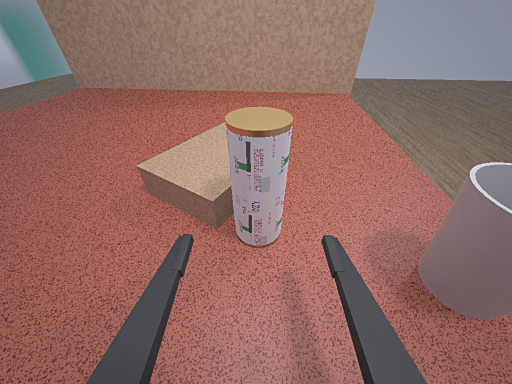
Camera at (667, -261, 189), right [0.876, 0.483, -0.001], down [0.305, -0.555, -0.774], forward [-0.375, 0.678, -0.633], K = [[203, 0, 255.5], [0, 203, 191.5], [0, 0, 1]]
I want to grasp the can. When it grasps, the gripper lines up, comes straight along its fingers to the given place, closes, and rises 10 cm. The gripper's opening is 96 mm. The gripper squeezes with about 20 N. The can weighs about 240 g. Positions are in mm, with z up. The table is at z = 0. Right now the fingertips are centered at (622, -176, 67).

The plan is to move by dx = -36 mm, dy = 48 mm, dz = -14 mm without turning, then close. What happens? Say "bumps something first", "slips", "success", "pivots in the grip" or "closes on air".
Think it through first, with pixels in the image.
Open fingertips: (201, 199) and (296, 199)
Their height above the table: 53 mm
Way in: clear.
The fingers overlap it by 21 mm from their tips.
Width at the pads: 50 mm
Once gripped, the pads press on it about 15° from head-on.
Weight: about 240 g
Center of mass: (258, 185)
The pads can hold that.
Answer: success

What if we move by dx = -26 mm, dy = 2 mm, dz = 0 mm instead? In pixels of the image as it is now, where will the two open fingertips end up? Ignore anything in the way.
(170, 222) and (290, 223)

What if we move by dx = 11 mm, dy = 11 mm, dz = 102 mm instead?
(184, 83) and (401, 84)

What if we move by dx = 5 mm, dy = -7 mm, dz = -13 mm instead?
(195, 257) and (323, 258)

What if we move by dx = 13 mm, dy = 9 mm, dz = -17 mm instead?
(218, 249) and (337, 250)

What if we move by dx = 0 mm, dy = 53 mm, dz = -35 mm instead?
(235, 222) and (328, 223)

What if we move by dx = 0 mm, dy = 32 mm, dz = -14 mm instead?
(220, 222) and (328, 223)
